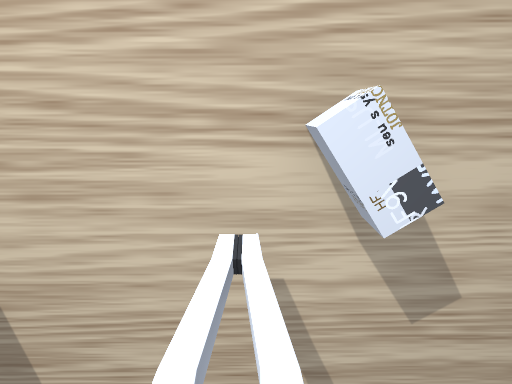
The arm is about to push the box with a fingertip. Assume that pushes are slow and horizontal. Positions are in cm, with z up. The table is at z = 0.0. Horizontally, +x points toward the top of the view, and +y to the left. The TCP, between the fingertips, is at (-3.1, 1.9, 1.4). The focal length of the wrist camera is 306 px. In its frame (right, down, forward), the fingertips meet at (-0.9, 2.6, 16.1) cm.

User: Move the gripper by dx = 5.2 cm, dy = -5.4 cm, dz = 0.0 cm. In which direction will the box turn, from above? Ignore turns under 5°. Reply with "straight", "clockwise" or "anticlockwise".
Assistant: clockwise
